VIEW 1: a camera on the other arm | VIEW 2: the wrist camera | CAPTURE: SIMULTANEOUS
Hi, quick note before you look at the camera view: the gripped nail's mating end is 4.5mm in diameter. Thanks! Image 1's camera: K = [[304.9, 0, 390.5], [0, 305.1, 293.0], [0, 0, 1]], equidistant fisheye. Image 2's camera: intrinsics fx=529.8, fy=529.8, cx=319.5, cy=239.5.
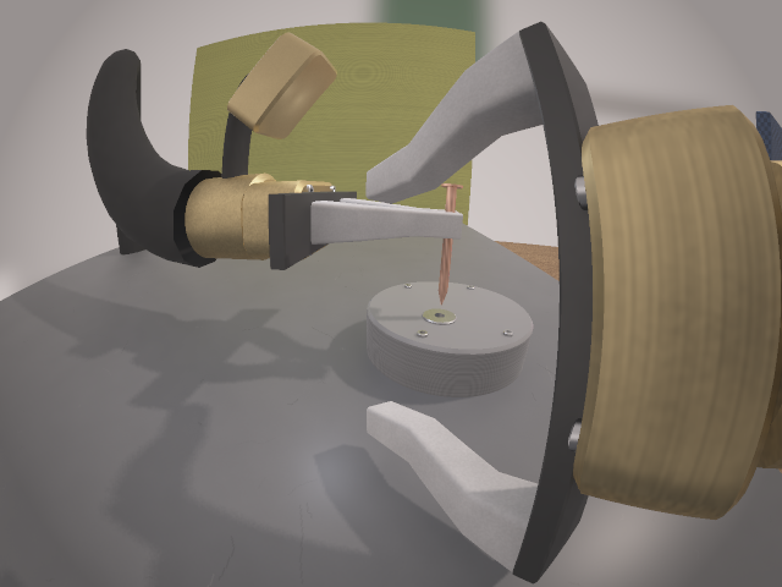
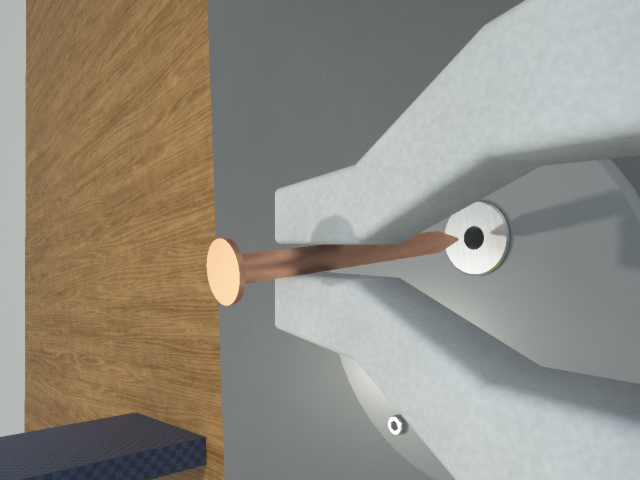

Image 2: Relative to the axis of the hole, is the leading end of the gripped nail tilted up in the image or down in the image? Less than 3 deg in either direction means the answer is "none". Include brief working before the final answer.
Leading end at (457, 239)
50 mm back along its center line: (255, 267)
If it were straight, that would be at (256, 230)
The difference has a component of 36.7 px down in the image
At about 6.56 px/mm, that's 36.7 / 6.56 = 5.6 mm
Its tail end leans asin(5.6 / 50) = 6° that way, so its leading end points up in the image
Answer: Up
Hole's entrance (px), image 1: (439, 315)
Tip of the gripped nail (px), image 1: (441, 304)
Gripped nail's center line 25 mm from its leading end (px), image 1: (446, 252)
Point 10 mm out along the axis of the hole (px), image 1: (441, 295)
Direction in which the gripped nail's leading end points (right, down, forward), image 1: [-0.06, 0.97, 0.25]
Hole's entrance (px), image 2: (473, 237)
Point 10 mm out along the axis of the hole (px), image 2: (444, 236)
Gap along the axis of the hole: 5.4 mm
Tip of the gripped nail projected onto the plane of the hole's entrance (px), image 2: (472, 239)
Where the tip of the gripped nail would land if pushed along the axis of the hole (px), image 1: (440, 315)
